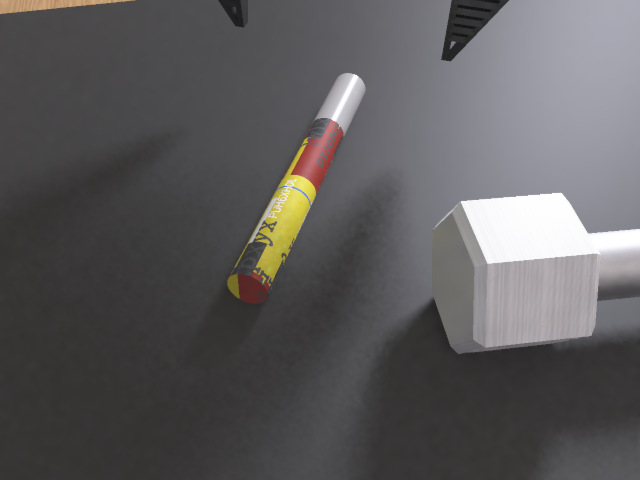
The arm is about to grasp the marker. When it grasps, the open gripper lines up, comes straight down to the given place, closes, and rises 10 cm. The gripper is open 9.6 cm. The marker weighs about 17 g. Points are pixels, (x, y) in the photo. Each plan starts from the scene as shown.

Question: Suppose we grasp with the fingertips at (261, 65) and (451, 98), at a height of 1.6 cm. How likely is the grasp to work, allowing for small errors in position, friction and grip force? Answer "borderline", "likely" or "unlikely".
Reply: unlikely

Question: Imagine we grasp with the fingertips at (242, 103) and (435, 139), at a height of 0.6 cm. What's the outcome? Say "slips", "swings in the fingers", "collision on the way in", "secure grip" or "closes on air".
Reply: secure grip

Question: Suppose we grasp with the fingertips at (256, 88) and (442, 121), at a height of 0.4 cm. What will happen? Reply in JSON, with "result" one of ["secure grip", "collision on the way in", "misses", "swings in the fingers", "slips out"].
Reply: {"result": "secure grip"}

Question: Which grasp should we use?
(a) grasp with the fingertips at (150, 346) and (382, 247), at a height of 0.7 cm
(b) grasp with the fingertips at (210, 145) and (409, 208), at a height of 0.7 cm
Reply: (b)

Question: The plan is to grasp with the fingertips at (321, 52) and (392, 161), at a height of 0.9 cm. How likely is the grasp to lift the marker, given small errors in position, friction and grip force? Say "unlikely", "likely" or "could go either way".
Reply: unlikely

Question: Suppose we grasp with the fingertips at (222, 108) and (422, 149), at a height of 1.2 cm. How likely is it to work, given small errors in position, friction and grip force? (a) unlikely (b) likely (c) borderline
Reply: c

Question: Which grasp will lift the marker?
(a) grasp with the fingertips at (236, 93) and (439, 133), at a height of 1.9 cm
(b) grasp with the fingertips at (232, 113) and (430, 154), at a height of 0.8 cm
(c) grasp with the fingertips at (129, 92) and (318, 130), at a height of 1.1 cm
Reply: (b)

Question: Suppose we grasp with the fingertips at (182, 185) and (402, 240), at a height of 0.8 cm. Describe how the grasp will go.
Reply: A finger hits the dumbbell on the way in.
